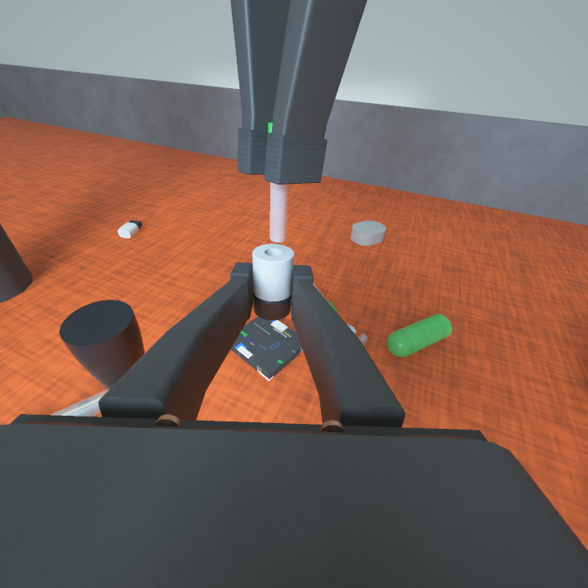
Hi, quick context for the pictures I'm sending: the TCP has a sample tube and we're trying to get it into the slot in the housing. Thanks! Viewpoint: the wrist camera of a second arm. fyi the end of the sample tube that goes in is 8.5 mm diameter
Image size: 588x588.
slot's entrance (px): (273, 252)
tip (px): (278, 239)
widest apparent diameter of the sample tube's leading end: 15 px
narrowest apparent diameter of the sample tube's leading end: 6 px
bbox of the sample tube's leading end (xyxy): [270, 236, 285, 242]
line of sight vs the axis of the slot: 65°
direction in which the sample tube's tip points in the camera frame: [-0.04, 0.82, 0.57]
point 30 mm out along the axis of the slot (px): (274, 192)
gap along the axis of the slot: 6 mm
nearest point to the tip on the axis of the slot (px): (273, 240)
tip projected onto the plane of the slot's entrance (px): (277, 250)
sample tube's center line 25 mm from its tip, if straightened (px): (279, 188)

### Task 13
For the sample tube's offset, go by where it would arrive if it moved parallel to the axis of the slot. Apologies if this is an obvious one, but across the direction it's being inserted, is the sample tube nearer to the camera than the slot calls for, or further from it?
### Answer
further

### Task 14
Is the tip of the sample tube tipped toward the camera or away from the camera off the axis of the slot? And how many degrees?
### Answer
away, 1°
